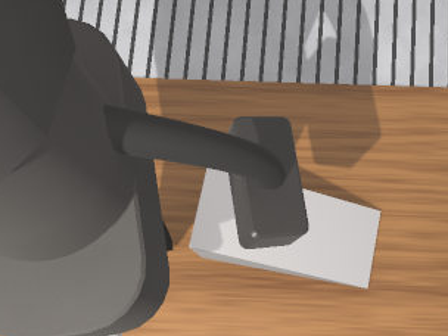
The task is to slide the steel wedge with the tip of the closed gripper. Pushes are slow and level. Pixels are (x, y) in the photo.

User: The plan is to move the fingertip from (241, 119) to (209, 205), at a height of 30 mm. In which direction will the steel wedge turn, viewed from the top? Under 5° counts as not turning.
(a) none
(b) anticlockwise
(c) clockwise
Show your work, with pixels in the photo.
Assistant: In the photo, it goes mostly down.
The center of mass is at (267, 225). Projected to the push's height, it's at (265, 220).
The push's line passes left of the center of mass.
Pushing down, left of the center of mass, turns it counterclockwise.
Answer: b
